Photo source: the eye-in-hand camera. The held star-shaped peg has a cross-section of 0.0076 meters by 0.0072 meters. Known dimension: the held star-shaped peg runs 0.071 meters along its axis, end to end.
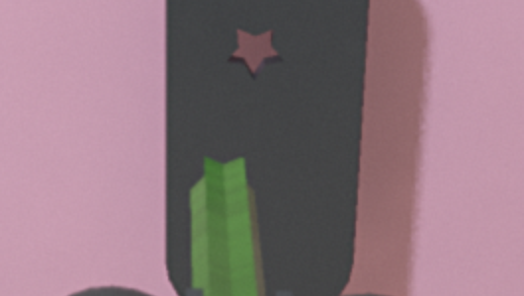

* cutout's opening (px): (255, 52)
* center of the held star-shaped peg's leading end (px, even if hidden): (222, 179)
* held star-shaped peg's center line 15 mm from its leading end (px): (226, 235)
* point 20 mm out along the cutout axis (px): (262, 104)
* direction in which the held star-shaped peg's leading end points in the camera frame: [0.10, -0.41, 0.91]
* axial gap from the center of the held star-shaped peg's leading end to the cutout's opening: 40 mm
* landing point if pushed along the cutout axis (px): (215, 63)

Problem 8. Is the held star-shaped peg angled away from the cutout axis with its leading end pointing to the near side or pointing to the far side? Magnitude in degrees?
0 degrees

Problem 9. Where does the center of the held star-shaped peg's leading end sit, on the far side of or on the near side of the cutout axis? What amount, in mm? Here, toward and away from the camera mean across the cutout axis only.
1 mm to the far side

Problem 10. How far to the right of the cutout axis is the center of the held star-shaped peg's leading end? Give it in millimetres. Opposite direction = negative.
-6

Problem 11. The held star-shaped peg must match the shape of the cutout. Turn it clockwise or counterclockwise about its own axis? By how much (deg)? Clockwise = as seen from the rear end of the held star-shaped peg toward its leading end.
1 degree counterclockwise
